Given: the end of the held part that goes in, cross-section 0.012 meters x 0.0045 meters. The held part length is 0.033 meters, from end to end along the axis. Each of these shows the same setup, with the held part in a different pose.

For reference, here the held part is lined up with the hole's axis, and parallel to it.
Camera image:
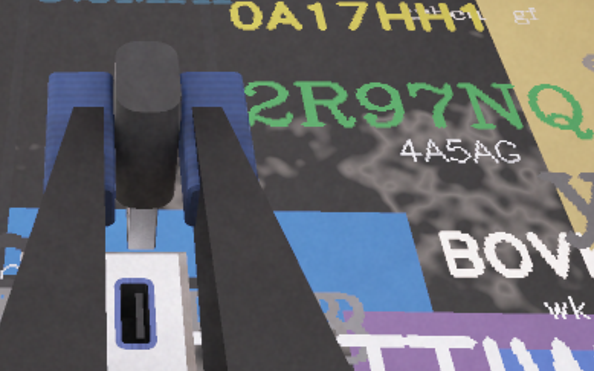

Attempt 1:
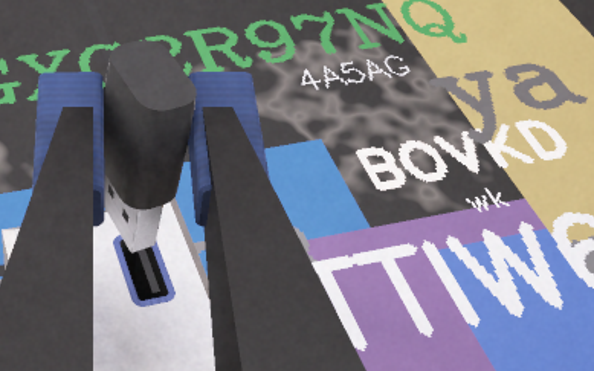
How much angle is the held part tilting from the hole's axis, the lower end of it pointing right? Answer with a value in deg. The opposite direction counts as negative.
-4
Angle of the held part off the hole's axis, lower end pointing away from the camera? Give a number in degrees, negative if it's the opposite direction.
-1
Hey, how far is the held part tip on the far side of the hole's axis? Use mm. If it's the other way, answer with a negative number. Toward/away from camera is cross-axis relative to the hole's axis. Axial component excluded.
0.7
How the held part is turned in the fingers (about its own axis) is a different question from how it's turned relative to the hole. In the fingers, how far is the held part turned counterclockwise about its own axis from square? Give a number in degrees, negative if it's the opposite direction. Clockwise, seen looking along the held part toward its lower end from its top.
25
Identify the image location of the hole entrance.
(143, 267)

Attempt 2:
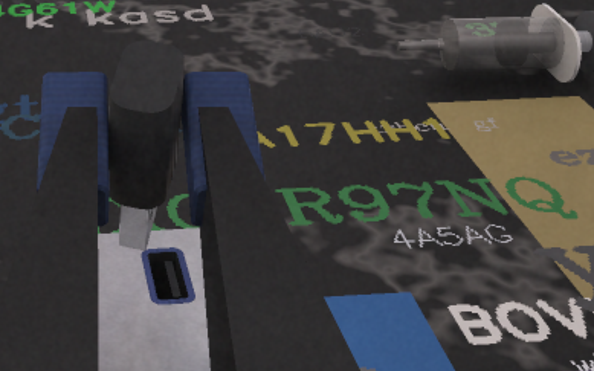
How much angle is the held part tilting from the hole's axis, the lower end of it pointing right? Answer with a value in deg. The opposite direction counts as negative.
-2
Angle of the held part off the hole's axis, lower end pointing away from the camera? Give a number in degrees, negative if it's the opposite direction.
17
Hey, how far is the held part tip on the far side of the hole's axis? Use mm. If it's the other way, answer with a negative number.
-2.0
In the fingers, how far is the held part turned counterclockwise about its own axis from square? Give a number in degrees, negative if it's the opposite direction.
-14
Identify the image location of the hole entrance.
(167, 275)

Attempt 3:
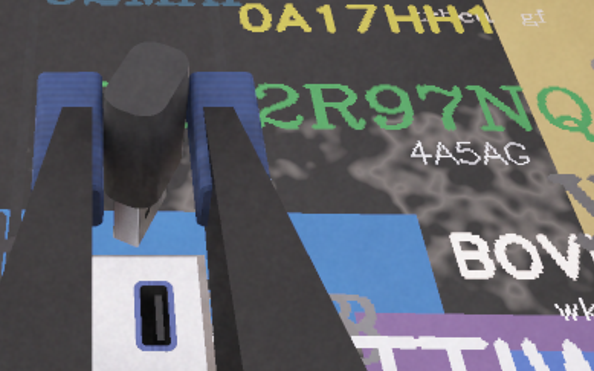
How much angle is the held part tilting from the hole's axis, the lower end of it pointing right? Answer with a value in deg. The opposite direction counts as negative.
0
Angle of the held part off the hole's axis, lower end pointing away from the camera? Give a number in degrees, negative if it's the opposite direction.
2
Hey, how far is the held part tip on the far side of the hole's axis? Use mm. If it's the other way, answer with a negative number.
0.0
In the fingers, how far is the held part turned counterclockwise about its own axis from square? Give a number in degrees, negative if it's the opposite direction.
-26
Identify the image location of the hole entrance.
(154, 315)

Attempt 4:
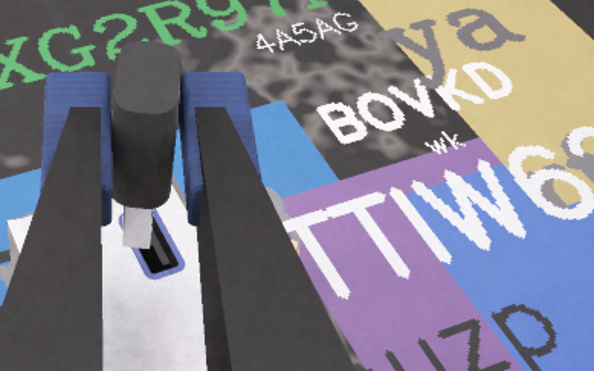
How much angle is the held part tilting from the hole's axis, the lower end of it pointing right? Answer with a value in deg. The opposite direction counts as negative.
0
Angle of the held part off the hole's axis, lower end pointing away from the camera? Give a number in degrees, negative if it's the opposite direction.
0
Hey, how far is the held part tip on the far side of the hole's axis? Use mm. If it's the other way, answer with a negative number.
-3.9
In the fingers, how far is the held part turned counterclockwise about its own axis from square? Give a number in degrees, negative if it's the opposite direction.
-7
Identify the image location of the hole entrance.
(150, 241)

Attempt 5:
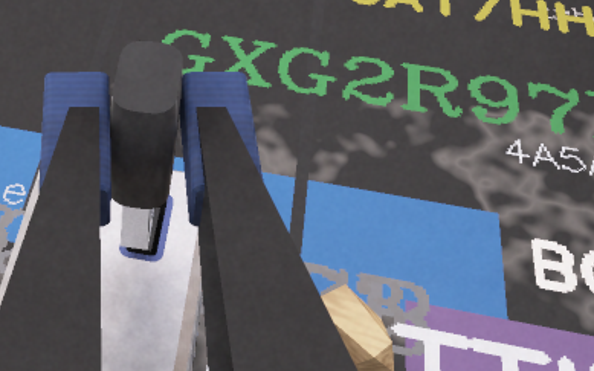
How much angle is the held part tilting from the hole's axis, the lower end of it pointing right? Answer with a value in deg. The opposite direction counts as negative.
0
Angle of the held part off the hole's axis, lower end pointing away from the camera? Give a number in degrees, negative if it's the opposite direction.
0
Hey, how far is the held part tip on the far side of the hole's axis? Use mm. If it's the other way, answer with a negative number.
-5.3
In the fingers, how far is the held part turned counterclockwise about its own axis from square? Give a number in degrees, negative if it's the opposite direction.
-10
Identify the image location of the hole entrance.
(147, 224)
